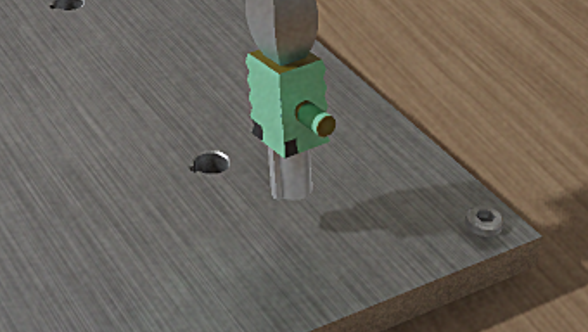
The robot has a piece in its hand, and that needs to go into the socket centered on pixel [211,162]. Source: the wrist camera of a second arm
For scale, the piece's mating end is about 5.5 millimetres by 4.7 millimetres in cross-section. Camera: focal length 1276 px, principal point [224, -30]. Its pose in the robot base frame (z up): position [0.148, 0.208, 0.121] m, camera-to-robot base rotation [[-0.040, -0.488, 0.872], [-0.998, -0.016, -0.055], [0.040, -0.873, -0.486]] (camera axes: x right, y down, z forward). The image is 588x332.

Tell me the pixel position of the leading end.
[294, 190]
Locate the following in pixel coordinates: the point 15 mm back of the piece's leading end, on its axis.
[287, 90]
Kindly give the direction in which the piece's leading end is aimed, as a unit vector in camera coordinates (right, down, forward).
[0.08, 0.92, 0.38]
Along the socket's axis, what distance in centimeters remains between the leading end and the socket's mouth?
0.6 cm
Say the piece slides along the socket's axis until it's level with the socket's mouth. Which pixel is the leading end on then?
[291, 223]
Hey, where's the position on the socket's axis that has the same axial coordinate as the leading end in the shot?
[212, 130]
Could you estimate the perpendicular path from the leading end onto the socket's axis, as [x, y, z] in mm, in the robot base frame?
[13.3, 10.4, 0.0]
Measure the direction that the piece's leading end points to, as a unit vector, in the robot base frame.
[-0.12, -0.12, -0.99]
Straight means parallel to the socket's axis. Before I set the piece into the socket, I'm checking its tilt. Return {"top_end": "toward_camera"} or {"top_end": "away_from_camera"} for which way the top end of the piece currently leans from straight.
{"top_end": "away_from_camera"}
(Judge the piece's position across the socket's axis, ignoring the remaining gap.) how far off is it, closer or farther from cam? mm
closer, 12 mm
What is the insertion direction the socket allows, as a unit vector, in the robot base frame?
[0.00, 0.00, -1.00]
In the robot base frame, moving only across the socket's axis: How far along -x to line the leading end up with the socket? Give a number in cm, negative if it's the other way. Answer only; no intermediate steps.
-1.3
